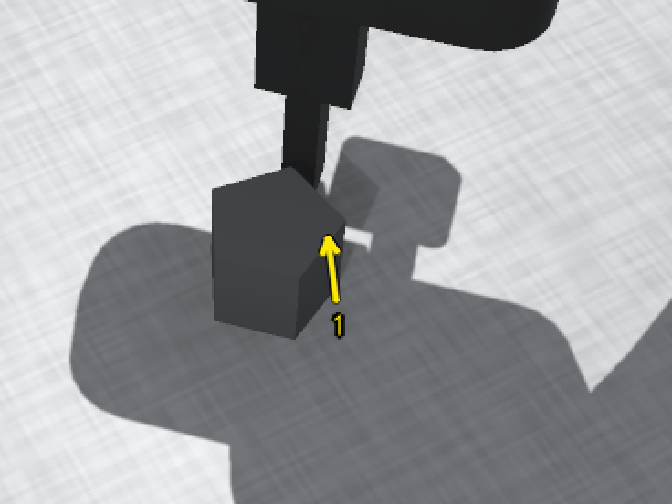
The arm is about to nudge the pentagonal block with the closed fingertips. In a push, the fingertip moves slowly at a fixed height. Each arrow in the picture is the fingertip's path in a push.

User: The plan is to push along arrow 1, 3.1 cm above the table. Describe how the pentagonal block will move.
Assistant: It slides, and turns counterclockwise by about 20° (seen from above).

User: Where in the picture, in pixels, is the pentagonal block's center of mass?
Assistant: (271, 254)

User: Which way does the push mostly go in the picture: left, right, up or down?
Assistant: up

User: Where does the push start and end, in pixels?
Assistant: From (336, 300) to (327, 238)
